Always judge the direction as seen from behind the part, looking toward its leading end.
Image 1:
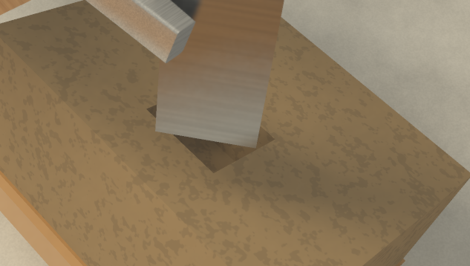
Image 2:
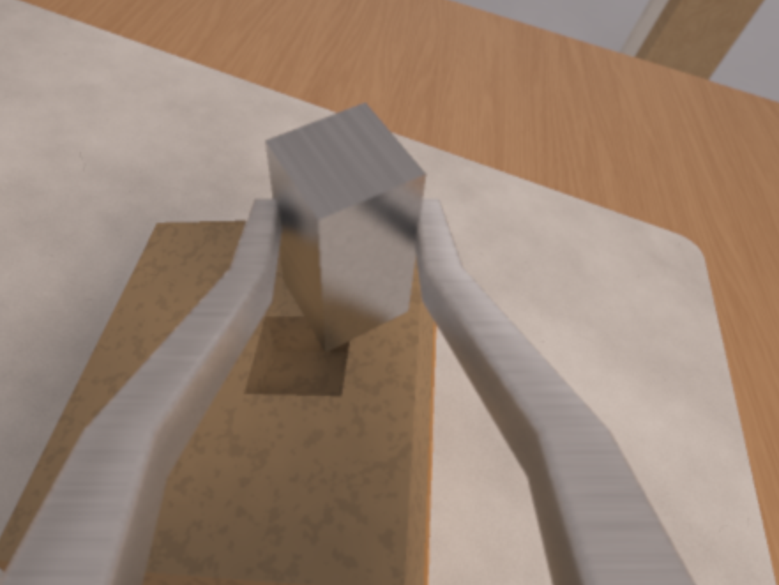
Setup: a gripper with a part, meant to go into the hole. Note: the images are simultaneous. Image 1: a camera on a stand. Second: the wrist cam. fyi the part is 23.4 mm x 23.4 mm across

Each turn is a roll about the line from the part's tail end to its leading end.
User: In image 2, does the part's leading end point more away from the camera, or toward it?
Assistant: Away

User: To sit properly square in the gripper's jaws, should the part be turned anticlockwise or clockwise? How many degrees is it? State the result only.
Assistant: 29° clockwise
